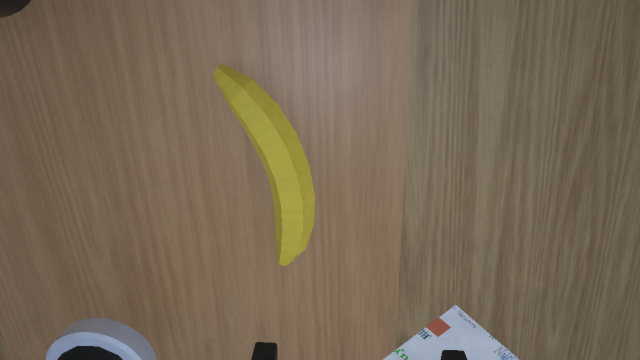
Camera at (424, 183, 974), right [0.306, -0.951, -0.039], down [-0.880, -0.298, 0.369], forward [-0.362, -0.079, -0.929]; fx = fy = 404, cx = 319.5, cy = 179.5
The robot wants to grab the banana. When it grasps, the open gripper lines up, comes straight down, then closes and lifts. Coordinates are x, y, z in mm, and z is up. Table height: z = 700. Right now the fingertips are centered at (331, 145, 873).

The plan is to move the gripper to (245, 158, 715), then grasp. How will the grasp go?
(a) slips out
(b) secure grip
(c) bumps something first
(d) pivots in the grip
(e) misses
e

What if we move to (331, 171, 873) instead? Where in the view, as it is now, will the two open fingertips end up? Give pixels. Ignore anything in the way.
(198, 330) and (362, 336)

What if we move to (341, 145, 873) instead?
(286, 329) and (453, 336)

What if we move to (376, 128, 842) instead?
(367, 204) and (514, 209)

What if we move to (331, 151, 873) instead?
(259, 346) and (422, 353)

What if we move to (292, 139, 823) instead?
(282, 335) and (392, 339)

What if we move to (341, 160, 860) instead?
(246, 288) and (400, 294)
